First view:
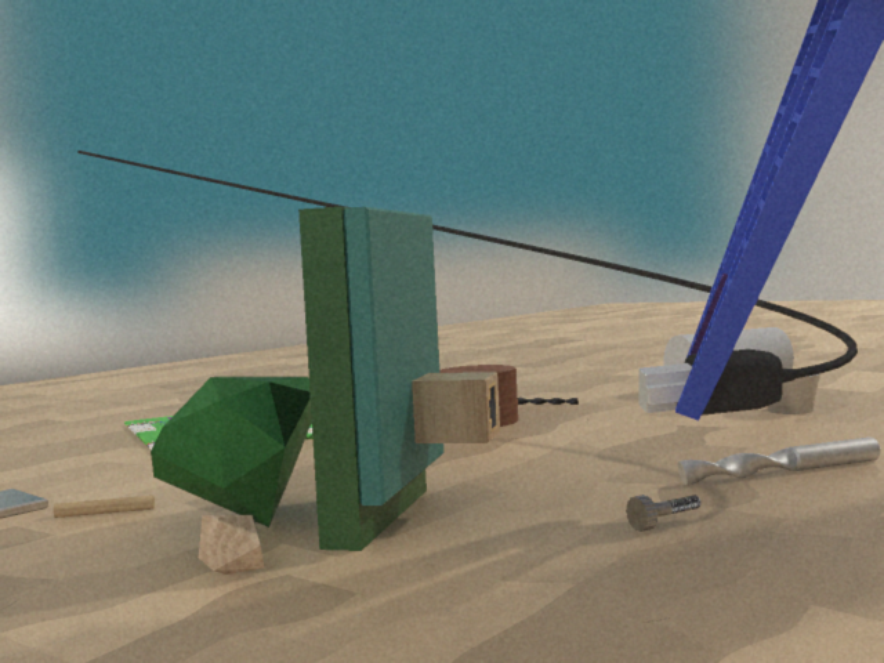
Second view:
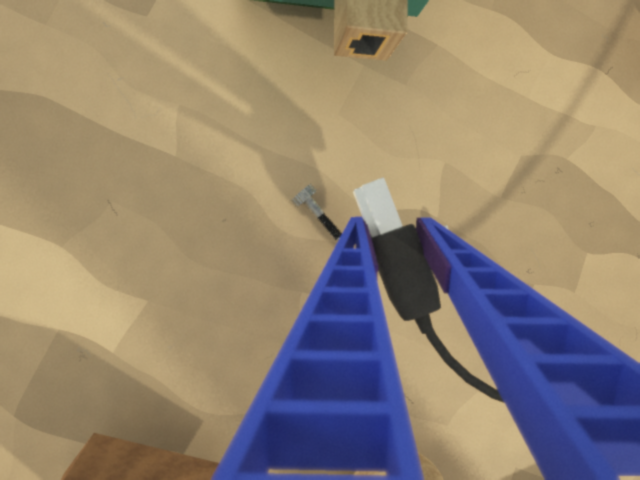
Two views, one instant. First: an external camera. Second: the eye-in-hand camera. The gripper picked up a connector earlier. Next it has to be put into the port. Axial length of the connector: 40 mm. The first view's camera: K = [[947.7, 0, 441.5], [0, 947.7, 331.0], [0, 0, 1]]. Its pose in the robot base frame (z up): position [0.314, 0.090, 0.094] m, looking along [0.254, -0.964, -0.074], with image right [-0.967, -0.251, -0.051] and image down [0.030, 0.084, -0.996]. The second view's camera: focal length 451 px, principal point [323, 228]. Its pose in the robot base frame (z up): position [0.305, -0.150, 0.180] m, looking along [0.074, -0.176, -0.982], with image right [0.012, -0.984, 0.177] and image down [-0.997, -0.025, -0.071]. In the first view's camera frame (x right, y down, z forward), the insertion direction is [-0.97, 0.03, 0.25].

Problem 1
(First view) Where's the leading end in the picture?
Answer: [642, 390]
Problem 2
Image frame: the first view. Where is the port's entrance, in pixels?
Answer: [493, 406]
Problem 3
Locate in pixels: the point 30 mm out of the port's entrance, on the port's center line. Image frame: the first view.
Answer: [593, 405]
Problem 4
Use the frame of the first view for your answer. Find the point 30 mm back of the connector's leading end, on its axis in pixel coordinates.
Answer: [741, 380]
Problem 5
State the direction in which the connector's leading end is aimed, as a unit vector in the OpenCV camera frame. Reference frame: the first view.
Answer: [-0.99, 0.10, -0.11]
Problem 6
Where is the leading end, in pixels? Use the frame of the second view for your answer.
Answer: [370, 184]
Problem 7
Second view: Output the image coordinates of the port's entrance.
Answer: [368, 45]
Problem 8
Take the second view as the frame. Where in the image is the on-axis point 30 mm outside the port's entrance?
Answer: [368, 140]
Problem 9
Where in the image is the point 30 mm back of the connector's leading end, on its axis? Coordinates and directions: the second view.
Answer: [407, 279]
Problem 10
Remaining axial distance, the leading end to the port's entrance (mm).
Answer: 44.3 mm
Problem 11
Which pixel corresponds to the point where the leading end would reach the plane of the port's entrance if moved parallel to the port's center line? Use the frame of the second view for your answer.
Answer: [371, 38]
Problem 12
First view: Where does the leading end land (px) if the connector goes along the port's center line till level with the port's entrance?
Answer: [492, 392]
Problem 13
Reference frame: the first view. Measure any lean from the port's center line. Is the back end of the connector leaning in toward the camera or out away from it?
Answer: away
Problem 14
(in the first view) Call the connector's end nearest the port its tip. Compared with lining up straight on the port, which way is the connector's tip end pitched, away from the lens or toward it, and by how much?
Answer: Toward the lens, 21°
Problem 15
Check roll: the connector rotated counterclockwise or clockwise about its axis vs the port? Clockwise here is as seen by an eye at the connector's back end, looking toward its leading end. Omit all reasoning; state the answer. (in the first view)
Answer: counterclockwise
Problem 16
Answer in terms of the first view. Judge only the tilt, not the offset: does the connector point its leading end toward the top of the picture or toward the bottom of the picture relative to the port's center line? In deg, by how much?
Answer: down, 5 degrees
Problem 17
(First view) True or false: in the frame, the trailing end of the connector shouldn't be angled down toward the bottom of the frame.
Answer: False
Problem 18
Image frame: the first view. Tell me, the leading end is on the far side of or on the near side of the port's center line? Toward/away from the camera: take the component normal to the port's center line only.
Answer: near side
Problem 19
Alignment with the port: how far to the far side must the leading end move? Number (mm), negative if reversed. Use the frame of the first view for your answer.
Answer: 1.0
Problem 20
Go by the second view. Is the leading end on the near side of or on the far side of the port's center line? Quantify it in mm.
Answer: near side, 4.2 mm
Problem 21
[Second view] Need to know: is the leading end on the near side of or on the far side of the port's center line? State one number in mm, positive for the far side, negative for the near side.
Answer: -4.2
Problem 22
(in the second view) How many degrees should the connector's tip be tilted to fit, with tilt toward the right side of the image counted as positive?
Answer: 21°
